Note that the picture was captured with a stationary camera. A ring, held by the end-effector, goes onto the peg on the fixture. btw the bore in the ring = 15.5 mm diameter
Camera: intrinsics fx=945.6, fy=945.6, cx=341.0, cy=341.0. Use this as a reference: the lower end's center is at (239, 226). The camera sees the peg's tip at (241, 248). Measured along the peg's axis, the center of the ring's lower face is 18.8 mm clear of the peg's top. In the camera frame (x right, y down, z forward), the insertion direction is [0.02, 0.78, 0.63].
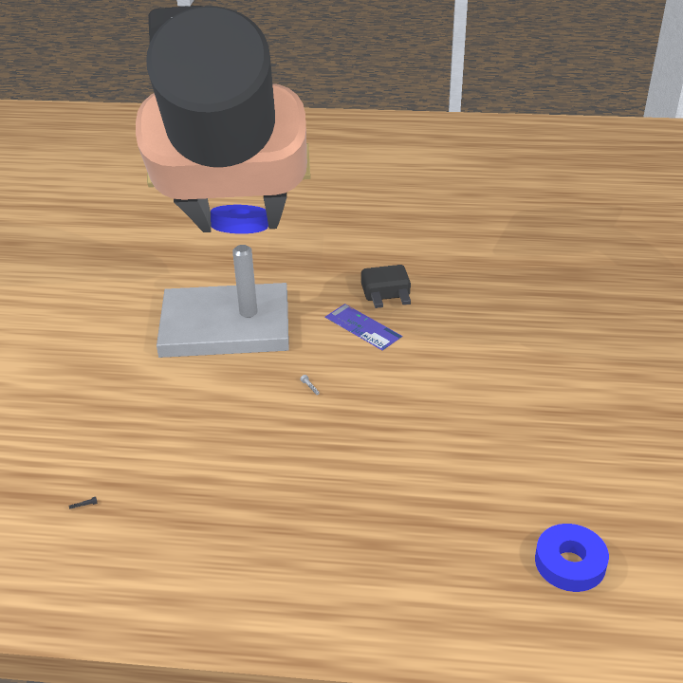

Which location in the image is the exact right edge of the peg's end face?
(248, 247)

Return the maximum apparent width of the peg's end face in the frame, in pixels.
14 px

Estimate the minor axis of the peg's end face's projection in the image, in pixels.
7 px

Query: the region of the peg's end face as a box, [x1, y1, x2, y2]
[235, 244, 248, 252]

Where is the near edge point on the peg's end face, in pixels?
(242, 252)

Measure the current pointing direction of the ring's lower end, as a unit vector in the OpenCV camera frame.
[-0.05, 0.93, 0.37]

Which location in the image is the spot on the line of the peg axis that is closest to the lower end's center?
(239, 226)

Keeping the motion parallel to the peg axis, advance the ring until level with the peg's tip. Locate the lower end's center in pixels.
(241, 248)

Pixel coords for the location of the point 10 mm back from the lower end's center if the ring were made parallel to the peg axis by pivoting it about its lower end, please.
(238, 214)

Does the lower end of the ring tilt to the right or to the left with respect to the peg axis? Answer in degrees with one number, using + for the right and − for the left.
-6

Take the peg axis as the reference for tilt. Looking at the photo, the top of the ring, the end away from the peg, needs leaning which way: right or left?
left

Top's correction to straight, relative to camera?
17° toward the camera.

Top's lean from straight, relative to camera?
17° away from the camera.

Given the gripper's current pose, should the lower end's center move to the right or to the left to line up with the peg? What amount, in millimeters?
right, 0.1 mm

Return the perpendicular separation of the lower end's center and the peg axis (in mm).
0.1 mm
